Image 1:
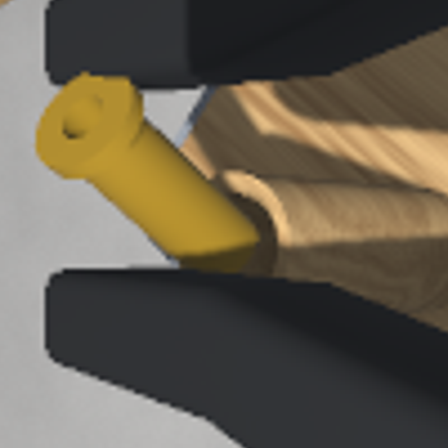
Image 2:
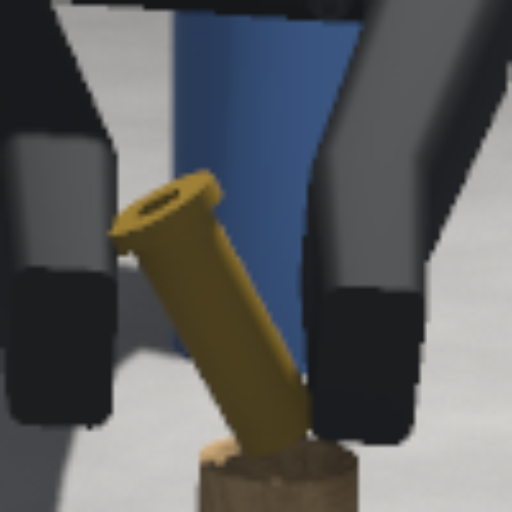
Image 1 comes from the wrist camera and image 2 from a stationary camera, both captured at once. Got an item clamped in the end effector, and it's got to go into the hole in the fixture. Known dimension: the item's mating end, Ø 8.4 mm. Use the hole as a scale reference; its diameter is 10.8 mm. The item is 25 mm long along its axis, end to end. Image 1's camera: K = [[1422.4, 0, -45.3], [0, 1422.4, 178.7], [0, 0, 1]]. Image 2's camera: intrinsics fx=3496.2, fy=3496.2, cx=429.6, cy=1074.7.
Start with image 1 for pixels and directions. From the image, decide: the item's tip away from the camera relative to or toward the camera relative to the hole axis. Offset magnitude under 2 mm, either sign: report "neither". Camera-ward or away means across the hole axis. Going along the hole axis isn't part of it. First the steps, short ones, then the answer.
Image 1: tip at [221, 247], hole at [230, 244]
Image 2: tip at [282, 434], hole at [278, 458]
Let g be the gap along the axis, d the offset away from image 1's camera, and s the offset downward in image 1
s ≈ 0.4 mm
In image 1 it looks 0.9 mm out along the axis: 0.62 g + 0.78 d = 0.9
In image 2 it looks 2.2 mm out along the axis: 0.95 g - 0.31 d + 0.02 s = 2.2
Solving: g = 2.1 mm, d = -0.5 mm
Answer: neither
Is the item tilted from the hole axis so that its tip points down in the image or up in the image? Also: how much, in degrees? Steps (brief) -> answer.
Tip at [221, 247]
20 mm back along its center line: [110, 143]
If it were straight, that would be at [86, 243]
The difference has a component of 100.8 px up in the image
At about 10.47 px/mm, that's 100.8 / 10.47 = 9.6 mm
Its tail end leans asin(9.6 / 20) = 29° that way, so its tip points down in the image
Answer: down, 29°
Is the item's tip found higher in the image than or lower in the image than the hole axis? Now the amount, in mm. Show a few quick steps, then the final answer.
Tip at [221, 247], hole at [230, 244]
Gap along the axis ≈ 2.2 mm
Pushed straight in, it lands at [234, 247]
Its miss has a component of 3.4 px down in the image
Scale that way ≈ 9.52 px/mm
Offset = 3.4 / 9.52 = 0.4 mm
Answer: lower, 0.4 mm
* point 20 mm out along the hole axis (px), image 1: [98, 240]
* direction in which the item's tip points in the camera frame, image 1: [0.64, 0.52, 0.56]
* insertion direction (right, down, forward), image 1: [0.76, 0.05, 0.65]
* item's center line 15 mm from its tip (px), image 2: [207, 295]
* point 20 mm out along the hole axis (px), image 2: [282, 248]
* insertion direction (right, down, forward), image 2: [-0.04, 0.88, 0.47]
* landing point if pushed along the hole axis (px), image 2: [282, 456]
